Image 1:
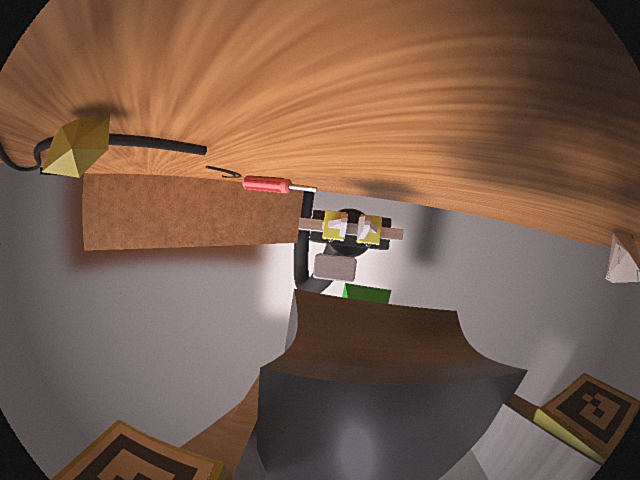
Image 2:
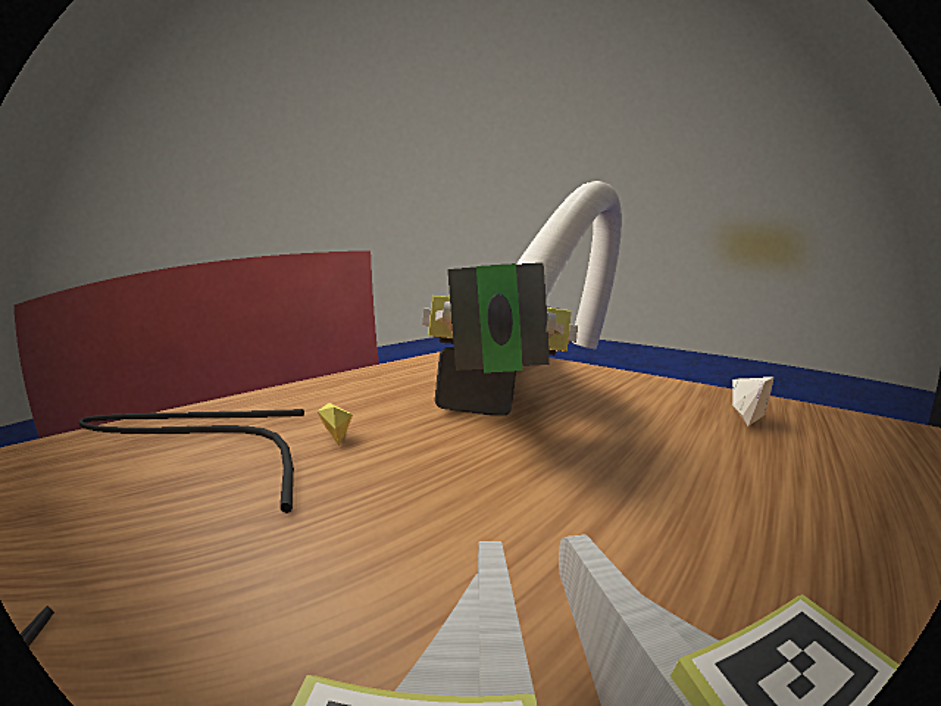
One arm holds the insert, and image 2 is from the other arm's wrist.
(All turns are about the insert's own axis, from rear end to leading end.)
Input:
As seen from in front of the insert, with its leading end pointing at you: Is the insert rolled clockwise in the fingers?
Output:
no
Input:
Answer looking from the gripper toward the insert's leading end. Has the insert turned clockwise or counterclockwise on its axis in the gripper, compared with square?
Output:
clockwise
